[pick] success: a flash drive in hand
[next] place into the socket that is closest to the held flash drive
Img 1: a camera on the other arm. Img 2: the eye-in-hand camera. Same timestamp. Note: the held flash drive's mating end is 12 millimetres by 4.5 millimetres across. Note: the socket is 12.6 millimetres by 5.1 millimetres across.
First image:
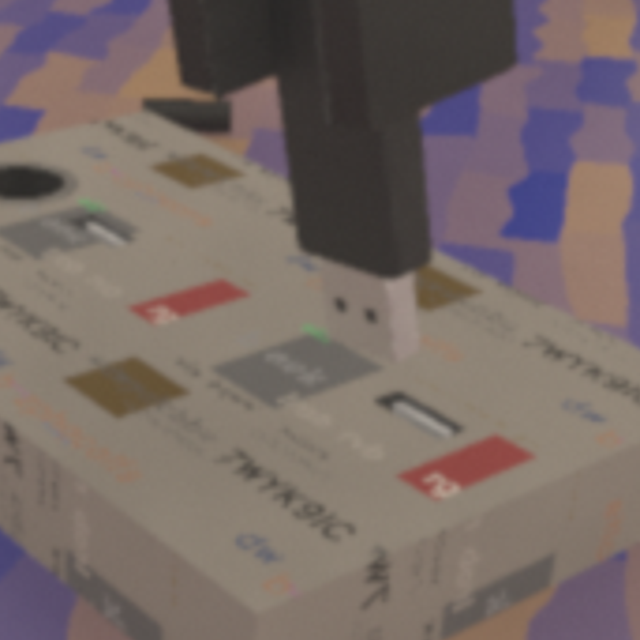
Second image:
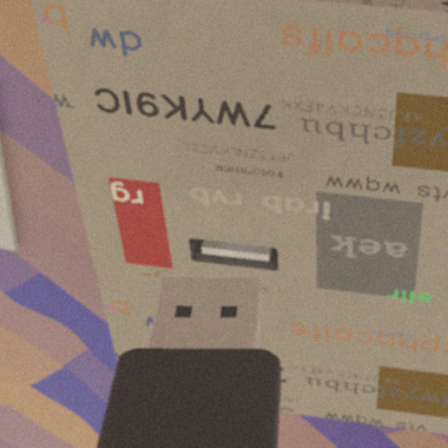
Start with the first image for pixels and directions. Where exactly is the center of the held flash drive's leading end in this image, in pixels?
[373, 345]

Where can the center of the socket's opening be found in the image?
[418, 414]

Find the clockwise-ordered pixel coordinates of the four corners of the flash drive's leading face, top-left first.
[327, 339], [353, 326], [421, 350], [395, 365]

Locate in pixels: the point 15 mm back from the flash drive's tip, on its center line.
[361, 232]

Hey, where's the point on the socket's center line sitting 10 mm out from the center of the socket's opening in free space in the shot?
[427, 345]

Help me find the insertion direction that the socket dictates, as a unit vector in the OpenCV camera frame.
[-0.04, 0.86, 0.51]

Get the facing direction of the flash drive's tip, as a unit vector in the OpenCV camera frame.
[0.15, 0.86, 0.49]

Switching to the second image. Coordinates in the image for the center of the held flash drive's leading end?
[213, 289]

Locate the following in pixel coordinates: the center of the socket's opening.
[233, 254]

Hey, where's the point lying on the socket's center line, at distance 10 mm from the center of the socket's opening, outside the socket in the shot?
[217, 315]

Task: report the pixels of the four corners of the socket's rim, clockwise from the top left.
[188, 237], [277, 248], [278, 271], [191, 261]

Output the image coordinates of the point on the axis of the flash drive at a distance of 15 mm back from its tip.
[197, 391]

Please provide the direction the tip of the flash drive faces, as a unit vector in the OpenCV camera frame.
[0.01, -0.50, 0.86]

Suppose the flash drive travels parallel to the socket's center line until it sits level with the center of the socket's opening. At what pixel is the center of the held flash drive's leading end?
[234, 212]

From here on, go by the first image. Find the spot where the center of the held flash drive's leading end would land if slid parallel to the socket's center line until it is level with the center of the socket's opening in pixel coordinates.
[364, 432]

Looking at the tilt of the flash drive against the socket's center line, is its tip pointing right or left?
Right

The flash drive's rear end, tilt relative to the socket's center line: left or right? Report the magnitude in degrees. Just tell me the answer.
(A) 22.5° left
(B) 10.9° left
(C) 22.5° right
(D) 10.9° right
B

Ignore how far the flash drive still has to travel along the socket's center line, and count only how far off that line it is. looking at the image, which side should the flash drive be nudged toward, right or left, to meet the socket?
right

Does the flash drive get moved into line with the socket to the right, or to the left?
right

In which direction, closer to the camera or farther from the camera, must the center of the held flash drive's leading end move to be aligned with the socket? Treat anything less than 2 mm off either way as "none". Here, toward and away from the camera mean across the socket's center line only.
Farther

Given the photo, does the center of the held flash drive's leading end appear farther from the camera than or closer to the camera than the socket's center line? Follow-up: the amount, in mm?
6.2 mm closer

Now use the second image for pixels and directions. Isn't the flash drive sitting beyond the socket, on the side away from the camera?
No

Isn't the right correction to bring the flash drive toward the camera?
No
